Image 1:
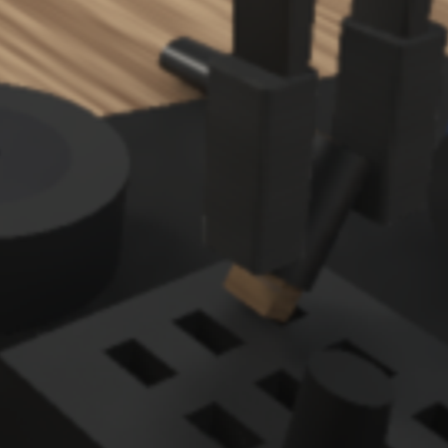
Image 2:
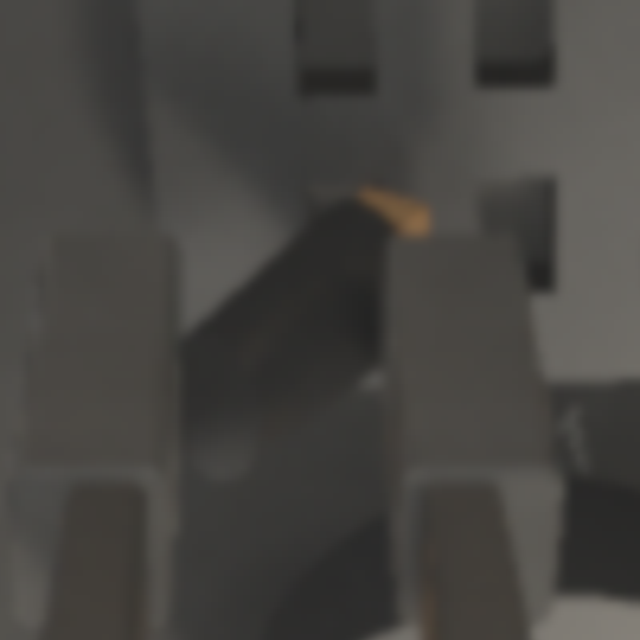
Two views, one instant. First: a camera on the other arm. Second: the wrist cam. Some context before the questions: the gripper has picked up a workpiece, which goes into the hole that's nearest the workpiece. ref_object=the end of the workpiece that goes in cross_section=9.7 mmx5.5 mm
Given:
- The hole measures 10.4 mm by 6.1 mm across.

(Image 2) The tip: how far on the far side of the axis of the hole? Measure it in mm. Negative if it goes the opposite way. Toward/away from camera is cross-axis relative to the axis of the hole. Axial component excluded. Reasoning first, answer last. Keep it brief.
Image 2: tip at [399, 250], hole at [346, 243]
Image 1: tip at [253, 304], hole at [271, 303]
Let g be the gap along the axis, d the offset away from image 2's camera, and s the offset to the right in image 2
s ≈ 4.2 mm
In image 2 it looks 0.4 mm out along the axis: 0.43 g + 0.9 d - 0.02 s = 0.4
In image 1 it looks -0.5 mm out along the axis: 0.83 g + 0.38 d - 0.42 s = -0.5
Solving: g = 1.6 mm, d = -0.2 mm
Answer: -0.2
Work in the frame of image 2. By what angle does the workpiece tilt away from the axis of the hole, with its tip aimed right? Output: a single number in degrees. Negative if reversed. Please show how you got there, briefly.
Tip at [399, 250]
20 mm back along its center line: [265, 362]
If it were straight, that would be at [400, 374]
The difference has a component of 135.9 px left
At about 14.04 px/mm, that's 135.9 / 14.04 = 9.7 mm
Its tail end leans asin(9.7 / 20) = 29° that way, so its tip points right
Answer: 29
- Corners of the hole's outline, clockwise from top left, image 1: [234, 293], [262, 281], [309, 314], [281, 326]
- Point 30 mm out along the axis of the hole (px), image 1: [304, 131]
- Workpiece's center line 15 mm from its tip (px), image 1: [301, 217]
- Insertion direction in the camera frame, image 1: [-0.05, 0.80, 0.60]
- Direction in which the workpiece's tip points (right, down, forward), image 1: [-0.43, 0.86, 0.27]
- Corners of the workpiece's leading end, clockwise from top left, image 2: [371, 190], [430, 205], [427, 310], [369, 294]
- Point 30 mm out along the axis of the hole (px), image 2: [338, 437]
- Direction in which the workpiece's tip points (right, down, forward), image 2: [0.53, -0.41, 0.74]
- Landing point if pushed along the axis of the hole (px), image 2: [399, 242]
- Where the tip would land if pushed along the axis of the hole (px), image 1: [252, 312]
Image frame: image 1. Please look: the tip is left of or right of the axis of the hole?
Left
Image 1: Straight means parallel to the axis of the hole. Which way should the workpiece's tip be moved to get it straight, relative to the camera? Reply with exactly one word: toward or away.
away
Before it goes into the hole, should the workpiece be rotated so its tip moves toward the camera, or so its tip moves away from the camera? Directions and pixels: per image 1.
It should be rotated so its tip moves away from the camera.
